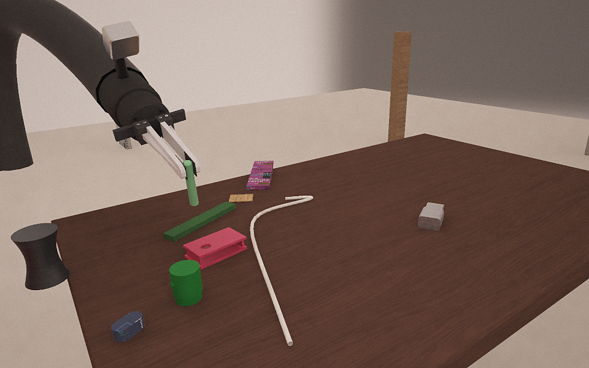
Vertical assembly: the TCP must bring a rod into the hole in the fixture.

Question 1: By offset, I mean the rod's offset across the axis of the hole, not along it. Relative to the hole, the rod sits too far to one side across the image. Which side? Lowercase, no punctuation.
left
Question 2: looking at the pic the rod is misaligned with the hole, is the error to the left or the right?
to the left
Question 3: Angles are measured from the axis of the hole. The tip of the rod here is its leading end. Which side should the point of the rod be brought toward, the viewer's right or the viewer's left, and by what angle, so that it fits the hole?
The viewer's left, 2°
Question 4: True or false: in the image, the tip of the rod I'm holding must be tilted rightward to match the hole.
False
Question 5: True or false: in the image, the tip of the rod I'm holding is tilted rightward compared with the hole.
True
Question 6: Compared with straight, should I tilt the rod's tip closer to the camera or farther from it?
Closer to the camera.
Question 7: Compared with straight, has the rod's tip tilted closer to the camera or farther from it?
Farther from the camera.
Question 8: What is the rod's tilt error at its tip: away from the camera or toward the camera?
The tip is off by 20° away from the camera.
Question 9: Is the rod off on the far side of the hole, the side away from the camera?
Yes
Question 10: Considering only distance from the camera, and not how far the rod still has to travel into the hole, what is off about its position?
It is too far from the camera
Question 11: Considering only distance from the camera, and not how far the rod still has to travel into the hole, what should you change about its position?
Move it closer to the camera
